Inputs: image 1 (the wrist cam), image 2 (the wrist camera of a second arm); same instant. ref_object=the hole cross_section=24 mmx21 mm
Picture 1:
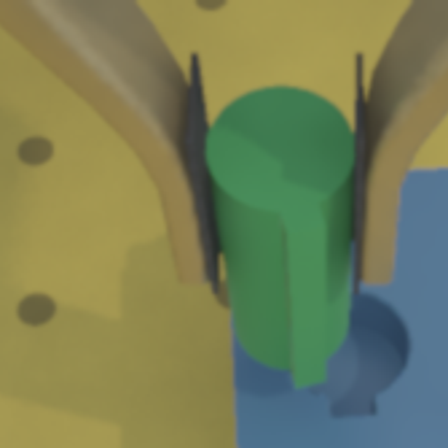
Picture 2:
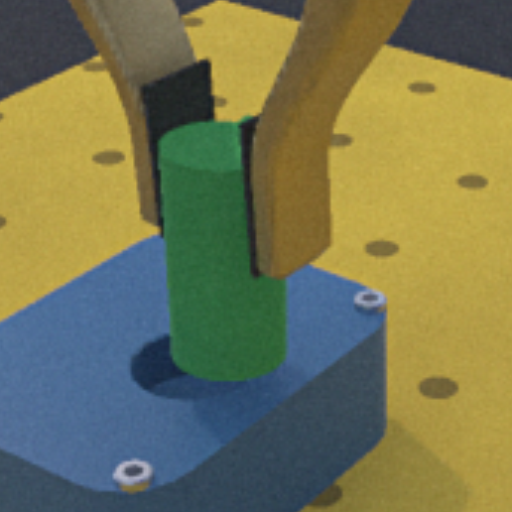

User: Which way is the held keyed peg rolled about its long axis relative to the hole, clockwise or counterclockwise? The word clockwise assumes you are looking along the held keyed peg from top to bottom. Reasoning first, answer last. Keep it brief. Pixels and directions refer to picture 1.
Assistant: Across its bottom, its midline runs from (235, 331) to (346, 305)
Matched to the hole, that would run from (233, 321) to (348, 314)
So it's rolled about 11° counterclockwise
So: counterclockwise
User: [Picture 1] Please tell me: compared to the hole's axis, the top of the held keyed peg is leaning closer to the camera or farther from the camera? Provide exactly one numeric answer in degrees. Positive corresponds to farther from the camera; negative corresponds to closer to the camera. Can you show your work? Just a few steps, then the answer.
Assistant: If it were straight, the held keyed peg would be seen about 36° from end-on
It's seen about 34° from end-on
Its top leans 36 - 34 = 2° closer to the camera, so its bottom points farther from the camera
So: -2
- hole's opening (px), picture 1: (346, 343)
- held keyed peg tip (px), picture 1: (291, 318)
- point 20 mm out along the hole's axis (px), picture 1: (348, 261)
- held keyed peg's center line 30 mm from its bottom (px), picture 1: (283, 183)
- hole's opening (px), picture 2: (194, 363)
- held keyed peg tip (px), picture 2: (229, 351)
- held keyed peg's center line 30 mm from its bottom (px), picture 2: (223, 183)
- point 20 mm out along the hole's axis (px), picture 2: (184, 260)
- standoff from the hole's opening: 6.3 mm
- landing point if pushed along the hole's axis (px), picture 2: (232, 382)
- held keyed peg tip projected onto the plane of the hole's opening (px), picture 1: (292, 341)
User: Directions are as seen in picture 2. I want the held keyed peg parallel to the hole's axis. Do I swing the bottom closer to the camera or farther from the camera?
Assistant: farther
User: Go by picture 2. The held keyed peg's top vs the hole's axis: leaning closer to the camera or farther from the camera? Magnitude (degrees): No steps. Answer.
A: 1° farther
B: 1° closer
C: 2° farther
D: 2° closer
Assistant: C
